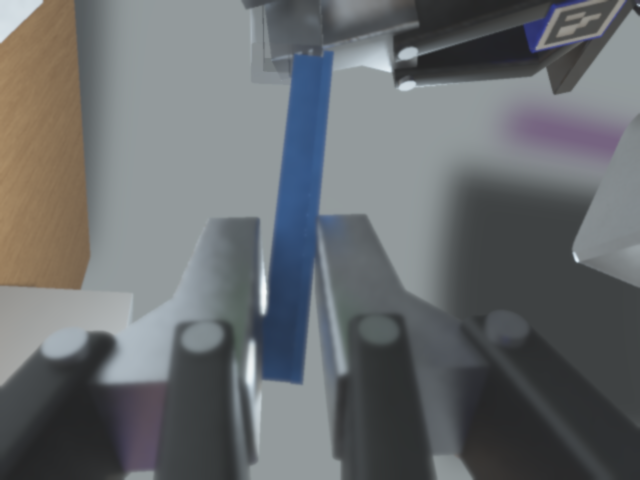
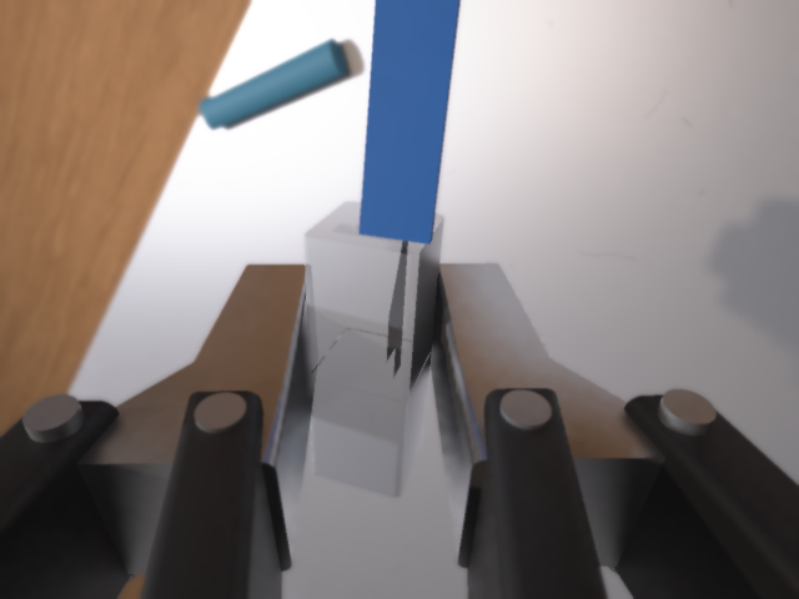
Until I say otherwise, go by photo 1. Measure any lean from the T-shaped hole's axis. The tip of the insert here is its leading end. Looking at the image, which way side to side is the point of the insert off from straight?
Right
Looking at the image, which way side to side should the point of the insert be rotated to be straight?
Left
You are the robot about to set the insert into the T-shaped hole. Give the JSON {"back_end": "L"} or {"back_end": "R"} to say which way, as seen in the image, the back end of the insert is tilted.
{"back_end": "L"}
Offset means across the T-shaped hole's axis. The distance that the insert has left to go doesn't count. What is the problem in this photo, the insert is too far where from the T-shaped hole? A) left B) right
B
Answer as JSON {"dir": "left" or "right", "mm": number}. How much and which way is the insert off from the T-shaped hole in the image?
{"dir": "right", "mm": 5.9}
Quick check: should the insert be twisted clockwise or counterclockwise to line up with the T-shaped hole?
clockwise
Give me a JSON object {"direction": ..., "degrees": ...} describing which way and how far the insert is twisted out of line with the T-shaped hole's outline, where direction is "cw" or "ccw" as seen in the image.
{"direction": "ccw", "degrees": 6}
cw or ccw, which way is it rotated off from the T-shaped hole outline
ccw
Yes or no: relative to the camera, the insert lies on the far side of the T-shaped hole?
No
